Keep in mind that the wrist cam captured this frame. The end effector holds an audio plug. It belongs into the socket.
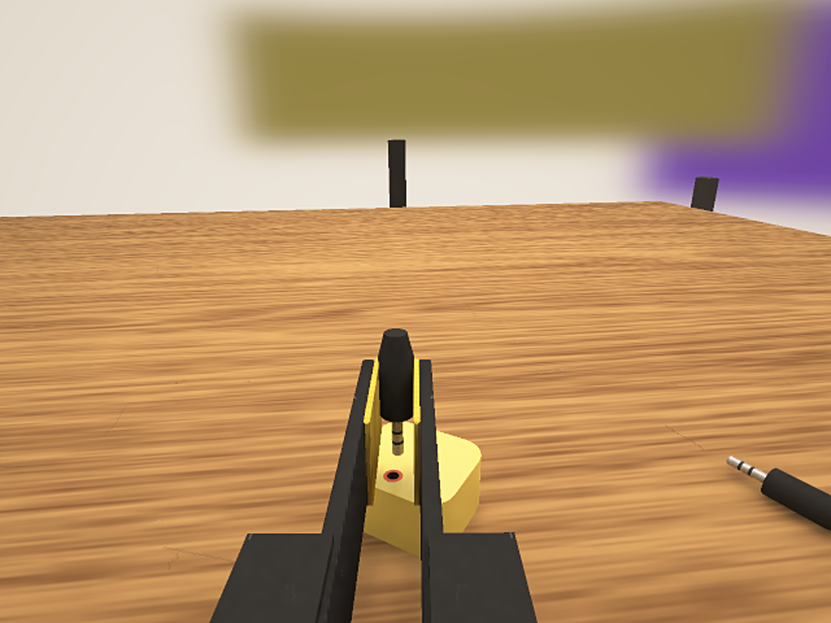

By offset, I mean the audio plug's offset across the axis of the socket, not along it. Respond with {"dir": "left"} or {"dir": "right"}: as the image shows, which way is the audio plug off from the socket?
{"dir": "right"}
